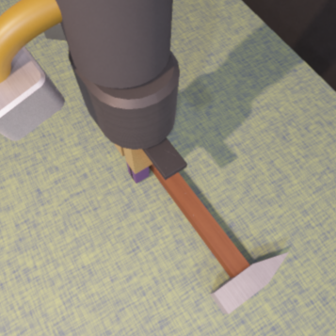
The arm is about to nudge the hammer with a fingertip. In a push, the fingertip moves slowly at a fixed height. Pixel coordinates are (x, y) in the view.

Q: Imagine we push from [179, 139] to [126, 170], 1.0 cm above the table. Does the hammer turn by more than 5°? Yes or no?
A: Yes
